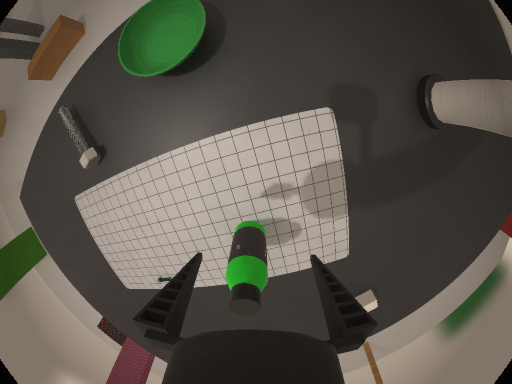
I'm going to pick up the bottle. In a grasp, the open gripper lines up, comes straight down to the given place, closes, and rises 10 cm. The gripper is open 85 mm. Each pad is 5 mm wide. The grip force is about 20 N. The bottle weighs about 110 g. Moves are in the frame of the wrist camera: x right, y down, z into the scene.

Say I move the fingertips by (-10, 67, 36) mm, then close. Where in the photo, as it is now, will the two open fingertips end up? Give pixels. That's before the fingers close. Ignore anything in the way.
(207, 300) and (287, 303)

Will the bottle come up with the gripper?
No.

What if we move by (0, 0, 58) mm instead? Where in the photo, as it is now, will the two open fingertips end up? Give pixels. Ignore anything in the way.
(216, 238) and (295, 239)

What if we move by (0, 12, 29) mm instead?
(211, 256) and (301, 258)

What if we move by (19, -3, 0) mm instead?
(225, 252) and (332, 251)

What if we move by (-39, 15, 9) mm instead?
(165, 263) and (260, 271)
